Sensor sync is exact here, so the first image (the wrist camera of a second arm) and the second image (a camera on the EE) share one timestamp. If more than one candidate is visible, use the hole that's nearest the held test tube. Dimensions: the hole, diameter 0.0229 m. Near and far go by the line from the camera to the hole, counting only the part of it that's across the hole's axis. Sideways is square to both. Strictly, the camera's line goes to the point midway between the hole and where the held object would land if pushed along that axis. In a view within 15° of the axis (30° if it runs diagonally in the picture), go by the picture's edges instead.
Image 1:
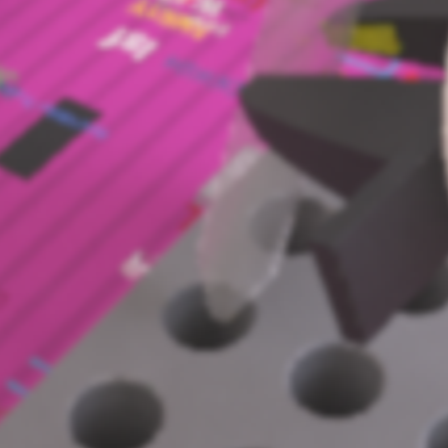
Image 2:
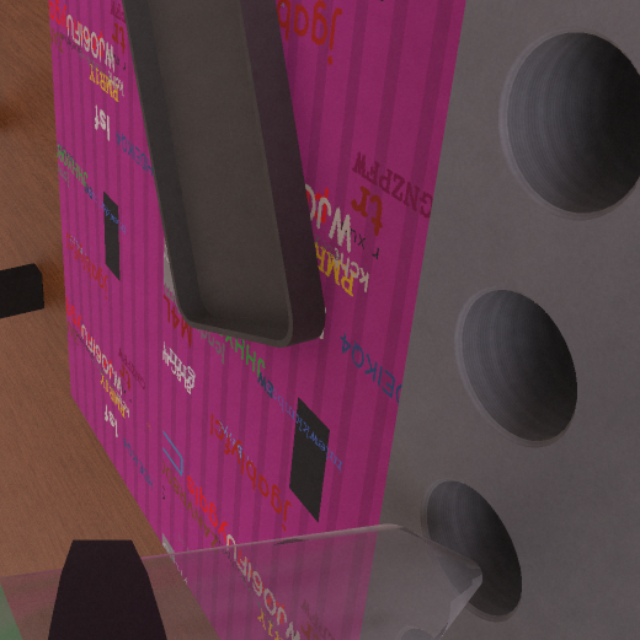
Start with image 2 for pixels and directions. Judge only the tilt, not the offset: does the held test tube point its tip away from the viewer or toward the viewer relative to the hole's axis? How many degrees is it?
20° away
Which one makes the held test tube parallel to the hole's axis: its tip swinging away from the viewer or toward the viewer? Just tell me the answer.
Toward
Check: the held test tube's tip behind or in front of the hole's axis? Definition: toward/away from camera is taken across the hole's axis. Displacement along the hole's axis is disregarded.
In front
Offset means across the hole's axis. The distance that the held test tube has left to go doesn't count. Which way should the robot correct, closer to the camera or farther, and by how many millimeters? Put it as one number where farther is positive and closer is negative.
+2 mm
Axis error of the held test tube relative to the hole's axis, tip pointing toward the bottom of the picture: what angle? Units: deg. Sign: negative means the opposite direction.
+5
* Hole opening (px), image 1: (208, 314)
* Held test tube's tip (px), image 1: (220, 314)
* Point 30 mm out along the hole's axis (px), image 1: (200, 230)
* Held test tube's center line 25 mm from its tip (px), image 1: (244, 233)
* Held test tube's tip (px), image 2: (469, 574)
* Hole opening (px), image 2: (467, 548)
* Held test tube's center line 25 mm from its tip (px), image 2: (362, 594)
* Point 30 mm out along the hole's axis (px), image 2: (311, 601)
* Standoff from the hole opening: 3 mm
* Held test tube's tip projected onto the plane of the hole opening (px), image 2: (484, 568)
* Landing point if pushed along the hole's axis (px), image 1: (220, 322)
